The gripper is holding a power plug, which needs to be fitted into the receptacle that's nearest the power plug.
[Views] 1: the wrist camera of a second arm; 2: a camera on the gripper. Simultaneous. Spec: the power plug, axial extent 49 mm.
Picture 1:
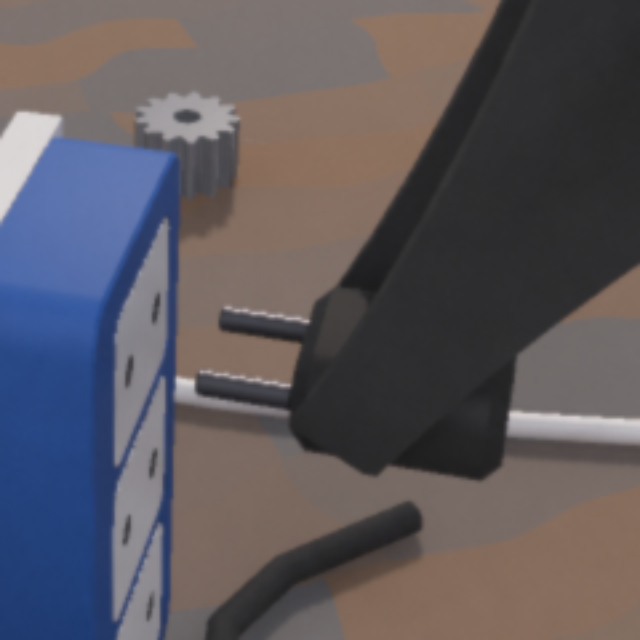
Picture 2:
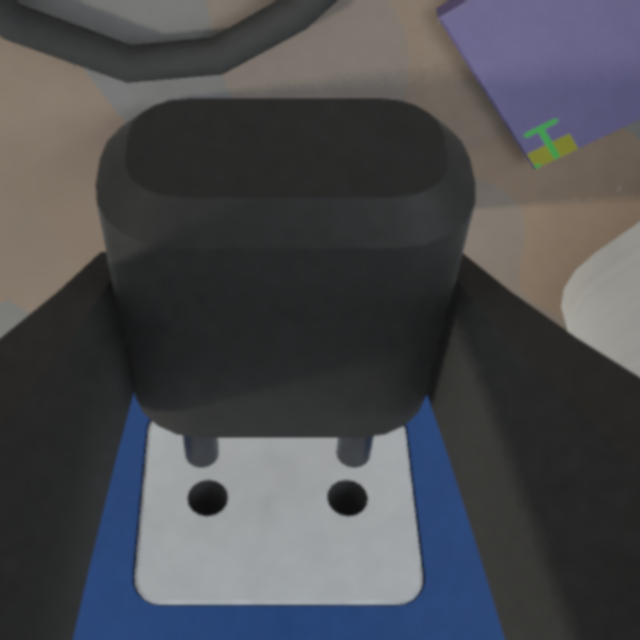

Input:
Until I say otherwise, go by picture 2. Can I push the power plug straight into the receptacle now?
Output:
Yes. It's lined up and straight, so guide it straight in.
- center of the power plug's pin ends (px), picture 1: [209, 349]
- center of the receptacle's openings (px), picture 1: [142, 339]
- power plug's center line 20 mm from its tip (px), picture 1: [328, 368]
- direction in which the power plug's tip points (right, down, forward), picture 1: [-0.96, -0.12, 0.26]
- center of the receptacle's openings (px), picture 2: [277, 497]
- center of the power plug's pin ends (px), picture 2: [277, 454]
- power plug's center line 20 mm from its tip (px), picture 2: [280, 359]
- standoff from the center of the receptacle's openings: 11.3 mm
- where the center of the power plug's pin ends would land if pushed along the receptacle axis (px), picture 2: [276, 497]
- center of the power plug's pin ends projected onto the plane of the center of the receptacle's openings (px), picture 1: [143, 338]
